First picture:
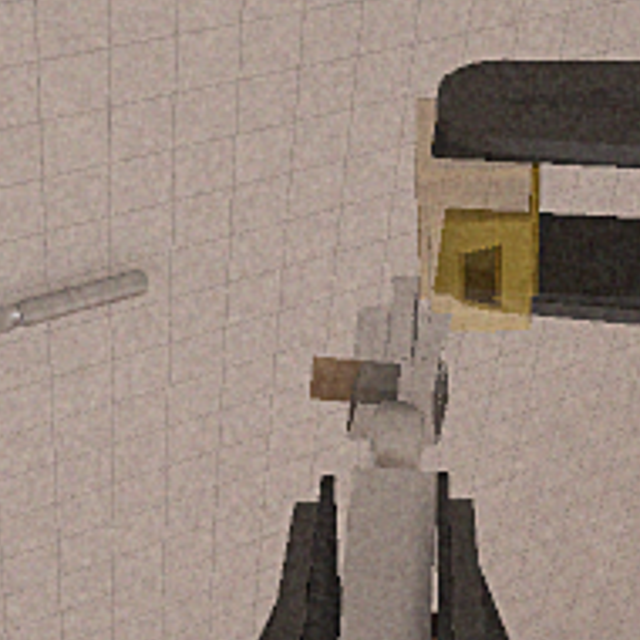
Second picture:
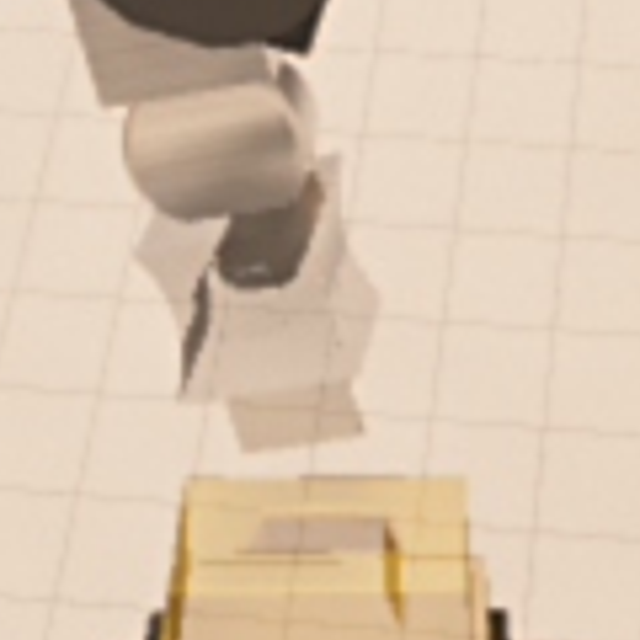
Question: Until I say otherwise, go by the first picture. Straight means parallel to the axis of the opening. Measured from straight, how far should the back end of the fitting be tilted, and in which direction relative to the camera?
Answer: 12.6°, toward the camera
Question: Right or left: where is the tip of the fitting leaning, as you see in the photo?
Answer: right
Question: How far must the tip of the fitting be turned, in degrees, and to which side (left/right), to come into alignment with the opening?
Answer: 3.3 degrees, left
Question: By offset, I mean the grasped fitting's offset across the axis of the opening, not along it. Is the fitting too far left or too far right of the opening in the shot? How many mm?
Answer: Left, 10.4 mm
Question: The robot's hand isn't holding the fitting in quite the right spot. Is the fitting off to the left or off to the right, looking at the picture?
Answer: It's off to the left.
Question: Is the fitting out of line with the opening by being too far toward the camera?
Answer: No
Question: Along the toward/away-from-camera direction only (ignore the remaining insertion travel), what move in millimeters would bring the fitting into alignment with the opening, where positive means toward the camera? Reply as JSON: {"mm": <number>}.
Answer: {"mm": 1.3}
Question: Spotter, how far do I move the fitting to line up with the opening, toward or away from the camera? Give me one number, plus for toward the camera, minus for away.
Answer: +1.3 mm
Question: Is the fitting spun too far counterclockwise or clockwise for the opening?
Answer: Clockwise
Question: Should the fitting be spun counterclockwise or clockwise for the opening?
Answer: Counterclockwise
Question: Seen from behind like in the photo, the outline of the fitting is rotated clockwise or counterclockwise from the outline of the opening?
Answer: clockwise
